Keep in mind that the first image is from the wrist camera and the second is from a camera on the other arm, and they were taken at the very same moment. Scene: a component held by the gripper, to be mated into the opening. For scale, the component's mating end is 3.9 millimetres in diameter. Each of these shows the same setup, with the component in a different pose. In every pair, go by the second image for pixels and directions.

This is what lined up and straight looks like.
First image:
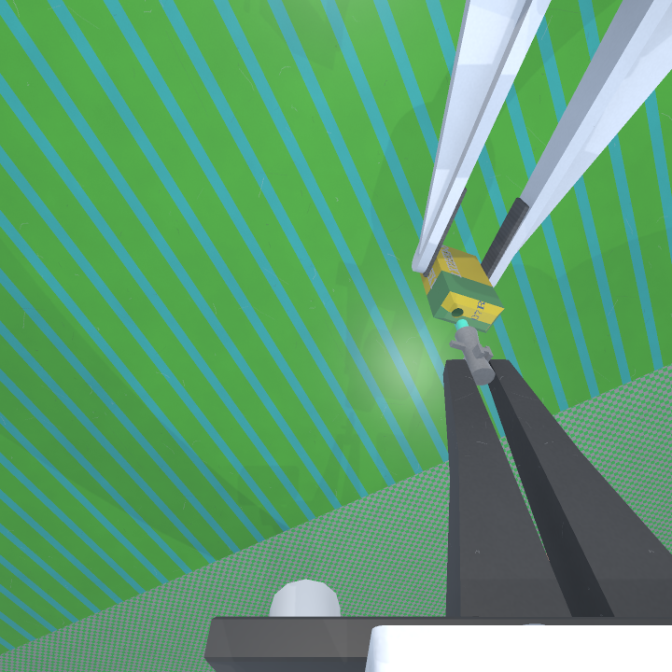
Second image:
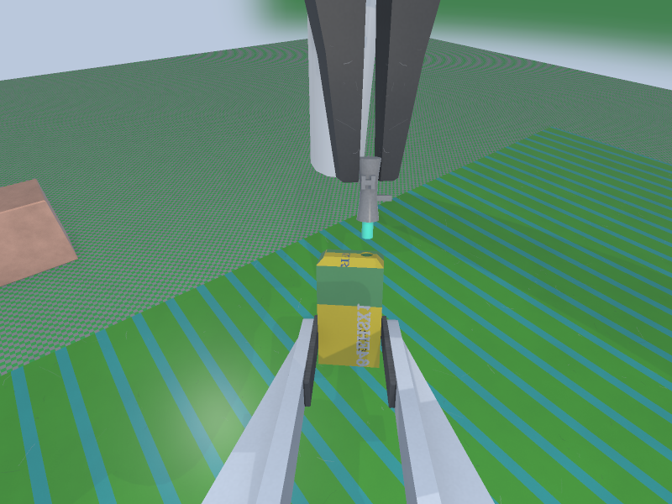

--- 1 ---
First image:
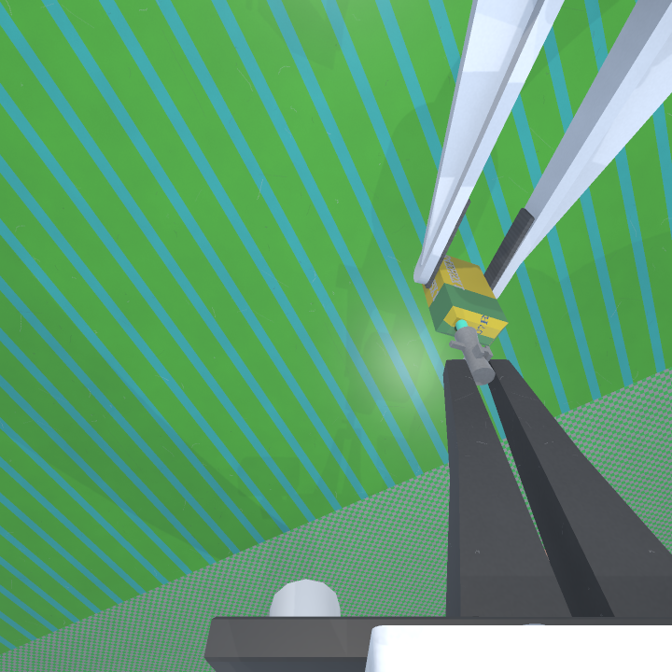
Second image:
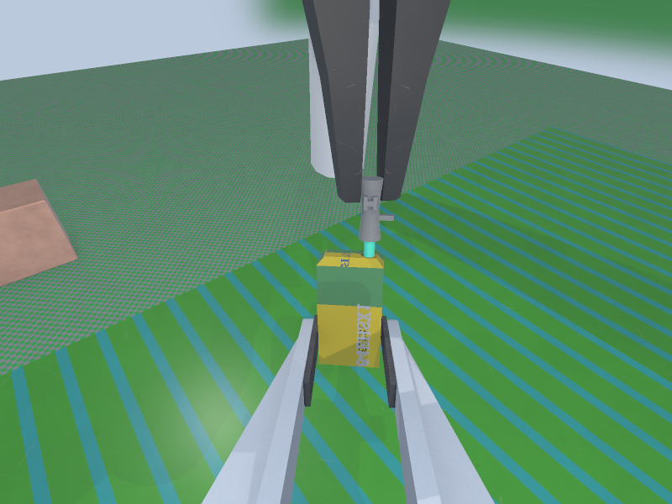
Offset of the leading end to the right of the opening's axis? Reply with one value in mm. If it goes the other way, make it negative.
+0.8
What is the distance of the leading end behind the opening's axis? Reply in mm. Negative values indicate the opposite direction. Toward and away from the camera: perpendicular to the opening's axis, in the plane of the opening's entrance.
-1.7
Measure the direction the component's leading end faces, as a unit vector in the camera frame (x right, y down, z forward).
[0.00, 0.92, 0.39]
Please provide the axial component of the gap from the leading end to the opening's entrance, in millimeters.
0.2 mm

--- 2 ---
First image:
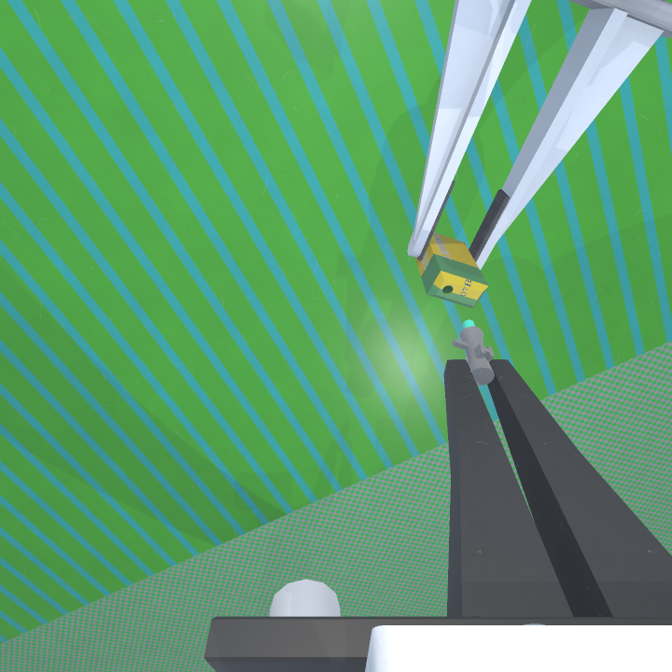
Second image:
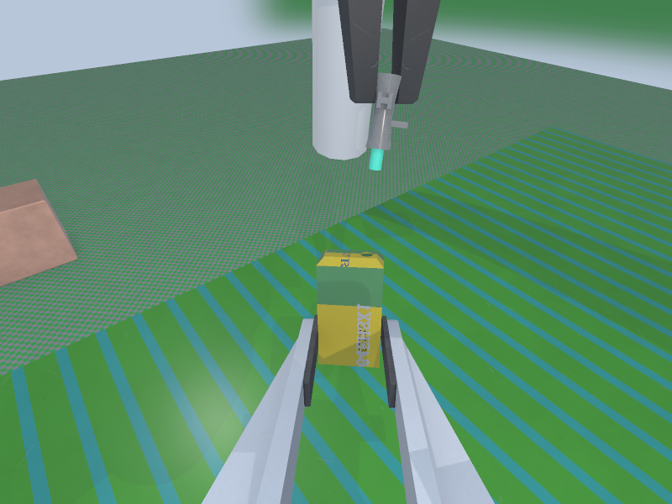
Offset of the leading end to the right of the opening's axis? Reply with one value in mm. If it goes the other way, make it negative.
+1.8
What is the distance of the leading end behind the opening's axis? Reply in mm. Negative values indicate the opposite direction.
-4.8
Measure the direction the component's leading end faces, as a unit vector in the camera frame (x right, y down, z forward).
[-0.12, 0.93, 0.34]
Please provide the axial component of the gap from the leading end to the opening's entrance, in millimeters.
29.9 mm

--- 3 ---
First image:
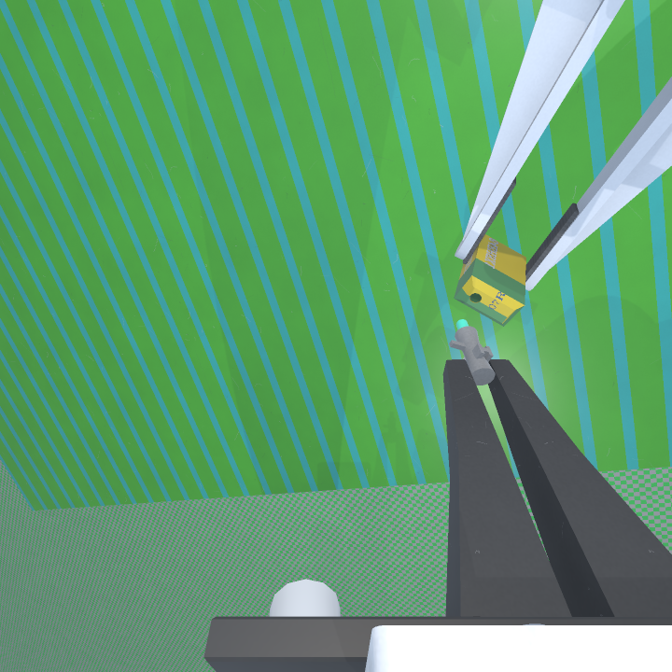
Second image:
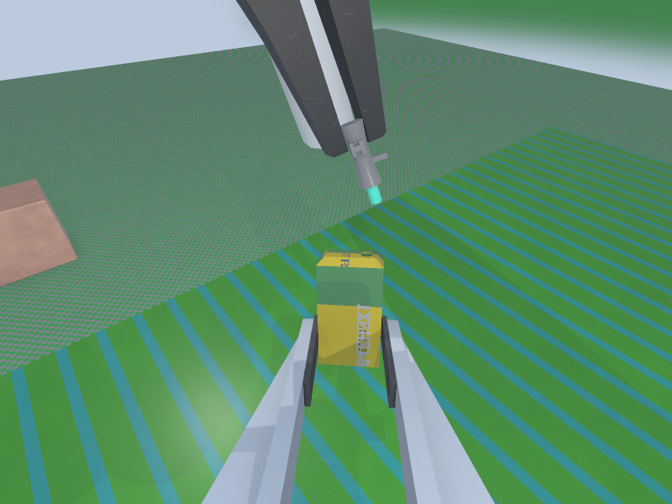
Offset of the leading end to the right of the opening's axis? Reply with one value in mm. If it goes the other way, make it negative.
+2.8
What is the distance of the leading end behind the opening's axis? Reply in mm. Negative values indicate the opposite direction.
+0.9
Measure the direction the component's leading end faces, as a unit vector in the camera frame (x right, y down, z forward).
[0.34, 0.84, 0.43]
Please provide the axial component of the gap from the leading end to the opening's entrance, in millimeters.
18.4 mm
